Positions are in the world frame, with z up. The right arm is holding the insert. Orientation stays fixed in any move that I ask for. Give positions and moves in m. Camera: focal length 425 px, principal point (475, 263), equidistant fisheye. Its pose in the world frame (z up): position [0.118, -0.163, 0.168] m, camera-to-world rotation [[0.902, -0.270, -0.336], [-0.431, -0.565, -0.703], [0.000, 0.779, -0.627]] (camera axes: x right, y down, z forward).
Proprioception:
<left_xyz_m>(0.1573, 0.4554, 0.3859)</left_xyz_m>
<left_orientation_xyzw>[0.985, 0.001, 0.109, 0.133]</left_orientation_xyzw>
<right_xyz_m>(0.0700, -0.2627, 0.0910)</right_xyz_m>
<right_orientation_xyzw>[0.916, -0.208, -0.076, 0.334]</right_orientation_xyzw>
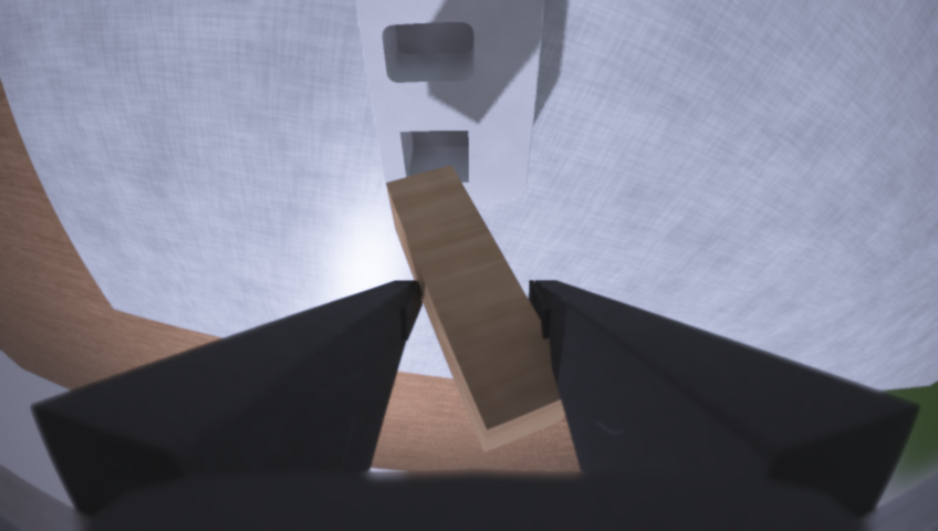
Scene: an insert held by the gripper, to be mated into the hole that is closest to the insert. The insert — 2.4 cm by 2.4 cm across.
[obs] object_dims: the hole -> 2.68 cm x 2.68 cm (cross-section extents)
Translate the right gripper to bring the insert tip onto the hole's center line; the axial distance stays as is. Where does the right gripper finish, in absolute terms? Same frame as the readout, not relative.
(0.0732, -0.2642, 0.0910)

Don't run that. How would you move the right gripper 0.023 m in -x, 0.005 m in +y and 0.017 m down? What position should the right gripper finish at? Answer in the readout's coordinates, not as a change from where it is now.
(0.0470, -0.2577, 0.0740)
